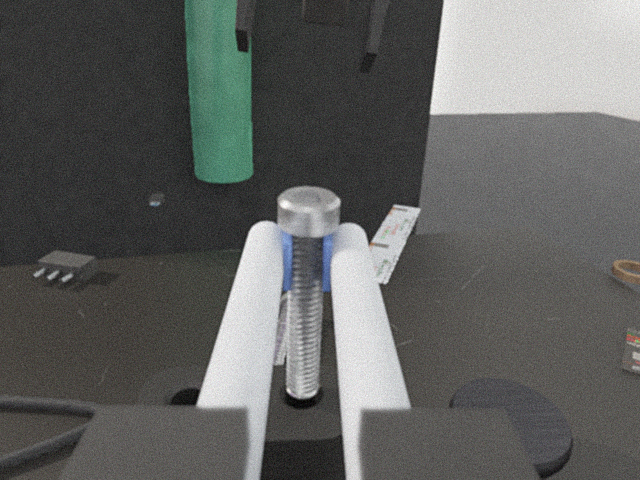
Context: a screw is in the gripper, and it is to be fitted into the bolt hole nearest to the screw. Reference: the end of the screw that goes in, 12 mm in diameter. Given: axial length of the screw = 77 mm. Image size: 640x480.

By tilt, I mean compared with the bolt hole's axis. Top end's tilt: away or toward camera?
toward

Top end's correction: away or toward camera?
away
